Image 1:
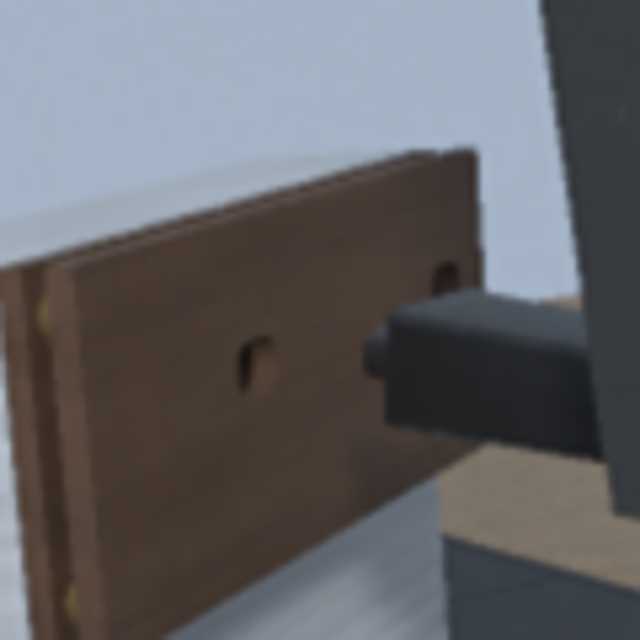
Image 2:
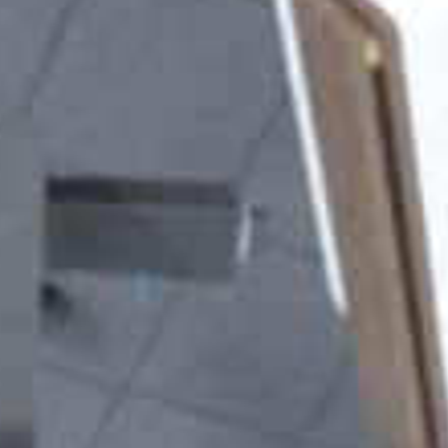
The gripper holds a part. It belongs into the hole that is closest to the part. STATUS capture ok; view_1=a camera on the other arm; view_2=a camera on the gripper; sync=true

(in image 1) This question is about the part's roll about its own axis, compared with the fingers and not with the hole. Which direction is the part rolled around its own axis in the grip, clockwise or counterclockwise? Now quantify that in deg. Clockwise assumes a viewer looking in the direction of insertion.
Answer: 0 degrees
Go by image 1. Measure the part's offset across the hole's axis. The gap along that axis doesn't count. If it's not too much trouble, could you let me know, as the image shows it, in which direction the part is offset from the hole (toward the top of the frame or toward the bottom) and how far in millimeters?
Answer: Toward the top of the frame, 2 mm
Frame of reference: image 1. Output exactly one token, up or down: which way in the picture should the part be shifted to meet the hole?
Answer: down
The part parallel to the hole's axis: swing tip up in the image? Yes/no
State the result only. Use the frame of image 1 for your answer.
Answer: No
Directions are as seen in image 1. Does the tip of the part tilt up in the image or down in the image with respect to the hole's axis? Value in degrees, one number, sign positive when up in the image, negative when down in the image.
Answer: 9
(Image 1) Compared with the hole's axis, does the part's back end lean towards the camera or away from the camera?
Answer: Towards
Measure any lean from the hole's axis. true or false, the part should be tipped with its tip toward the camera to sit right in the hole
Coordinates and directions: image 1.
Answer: true
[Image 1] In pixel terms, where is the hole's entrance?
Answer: (257, 368)
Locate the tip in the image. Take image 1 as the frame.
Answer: (389, 349)
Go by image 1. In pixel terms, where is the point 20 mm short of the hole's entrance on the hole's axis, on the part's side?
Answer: (433, 365)
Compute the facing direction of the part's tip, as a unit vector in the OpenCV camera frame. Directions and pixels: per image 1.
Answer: [-0.70, -0.21, 0.68]
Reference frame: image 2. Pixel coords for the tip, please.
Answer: (265, 235)
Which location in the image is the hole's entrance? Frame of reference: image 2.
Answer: (351, 215)
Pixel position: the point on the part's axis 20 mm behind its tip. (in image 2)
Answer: (151, 228)
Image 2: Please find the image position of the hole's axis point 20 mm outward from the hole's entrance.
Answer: (244, 245)
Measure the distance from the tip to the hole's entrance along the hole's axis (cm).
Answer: 1.6
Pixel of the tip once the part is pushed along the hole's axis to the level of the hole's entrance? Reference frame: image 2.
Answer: (353, 210)
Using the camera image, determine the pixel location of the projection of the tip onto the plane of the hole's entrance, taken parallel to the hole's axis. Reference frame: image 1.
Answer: (247, 352)
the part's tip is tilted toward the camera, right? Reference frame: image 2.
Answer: no
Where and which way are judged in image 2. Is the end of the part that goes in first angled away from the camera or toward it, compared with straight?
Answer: away
